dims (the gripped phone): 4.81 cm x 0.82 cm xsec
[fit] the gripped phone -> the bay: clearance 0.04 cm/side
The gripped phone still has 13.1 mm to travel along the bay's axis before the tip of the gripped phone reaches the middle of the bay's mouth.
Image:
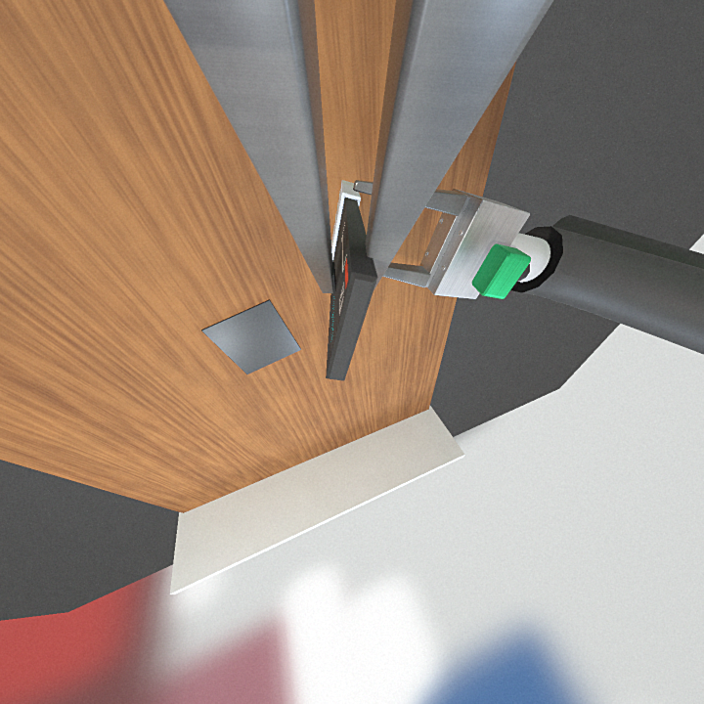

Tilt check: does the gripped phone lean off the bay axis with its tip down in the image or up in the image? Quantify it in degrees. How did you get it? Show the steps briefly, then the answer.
Tip at (343, 235)
50 mm back along its center line: (344, 261)
If it were straight, that would be at (344, 260)
The difference has a component of 0.6 px down in the image
At about 1.71 px/mm, that's 0.6 / 1.71 = 0.4 mm
Its tail end leans asin(0.4 / 50) = 0° that way
So: 0°
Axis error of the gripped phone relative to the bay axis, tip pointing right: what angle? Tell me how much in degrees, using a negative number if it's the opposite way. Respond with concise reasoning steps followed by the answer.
Tip at (343, 235)
50 mm back along its center line: (344, 261)
If it were straight, that would be at (344, 260)
The difference has a component of 0.4 px right
At about 1.7 px/mm, that's 0.4 / 1.7 = 0.2 mm
Its tail end leans asin(0.2 / 50) = 0° that way
So: 0
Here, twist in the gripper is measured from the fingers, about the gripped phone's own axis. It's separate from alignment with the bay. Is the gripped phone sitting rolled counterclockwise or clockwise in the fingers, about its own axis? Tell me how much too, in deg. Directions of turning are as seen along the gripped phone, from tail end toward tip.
clockwise, 11°
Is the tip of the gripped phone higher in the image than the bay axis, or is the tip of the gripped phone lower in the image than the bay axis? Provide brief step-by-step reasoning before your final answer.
Tip at (343, 235), bay at (343, 234)
Gap along the axis ≈ 13.1 mm
Pushed straight in, it lands at (343, 230)
Its miss has a component of 3.5 px up in the image
Scale that way ≈ 1.37 px/mm
Offset = 3.5 / 1.37 = 2.6 mm
So: higher
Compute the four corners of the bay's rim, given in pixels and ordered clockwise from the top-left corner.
(344, 197), (356, 200), (342, 265), (332, 262)
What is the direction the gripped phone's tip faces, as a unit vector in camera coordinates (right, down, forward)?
[-0.04, -0.67, 0.74]
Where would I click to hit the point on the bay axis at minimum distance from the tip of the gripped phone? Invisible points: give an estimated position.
(343, 239)
